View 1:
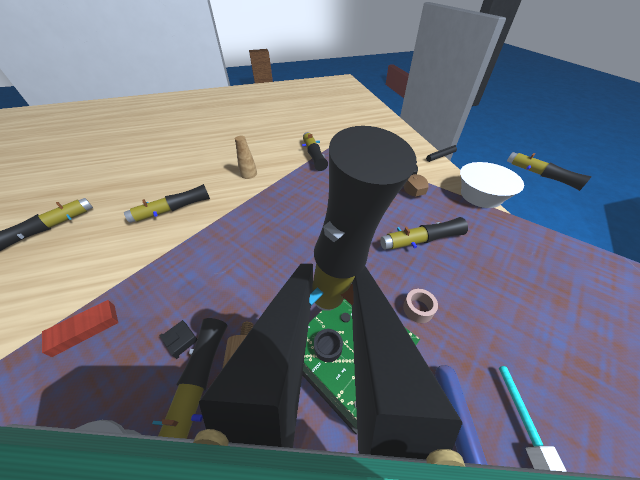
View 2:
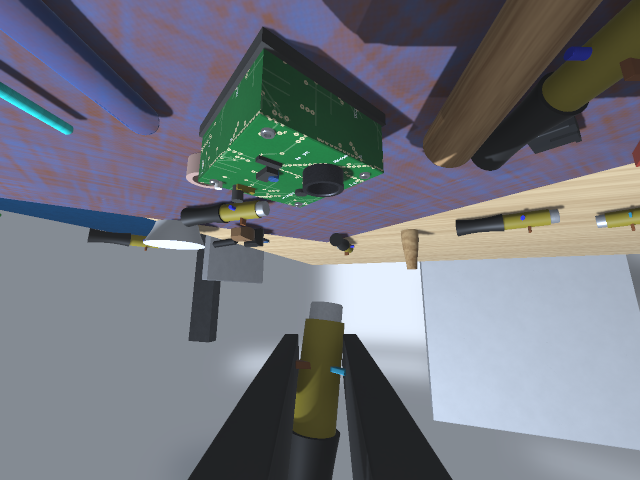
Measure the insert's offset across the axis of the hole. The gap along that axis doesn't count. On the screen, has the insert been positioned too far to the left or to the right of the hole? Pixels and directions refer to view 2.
It has been positioned too far to the right.

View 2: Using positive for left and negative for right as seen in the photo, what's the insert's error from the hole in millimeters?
-1.4 mm

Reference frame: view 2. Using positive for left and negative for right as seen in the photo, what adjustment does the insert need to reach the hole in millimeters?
+1.4 mm

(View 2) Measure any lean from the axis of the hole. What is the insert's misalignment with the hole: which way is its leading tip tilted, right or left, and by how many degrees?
Right, 7 degrees

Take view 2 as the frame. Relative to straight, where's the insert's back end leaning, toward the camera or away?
It's leaning toward the camera.

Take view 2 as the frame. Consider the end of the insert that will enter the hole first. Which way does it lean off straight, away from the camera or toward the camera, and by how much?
Away from the camera, 9°

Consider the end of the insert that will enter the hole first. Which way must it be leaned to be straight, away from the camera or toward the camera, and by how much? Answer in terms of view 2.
Toward the camera, 9°

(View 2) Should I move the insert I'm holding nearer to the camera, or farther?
I should move it nearer.

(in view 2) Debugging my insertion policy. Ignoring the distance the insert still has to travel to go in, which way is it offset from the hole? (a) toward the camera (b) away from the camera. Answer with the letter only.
b

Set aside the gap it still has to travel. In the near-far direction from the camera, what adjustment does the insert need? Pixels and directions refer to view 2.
Move it nearer the camera.
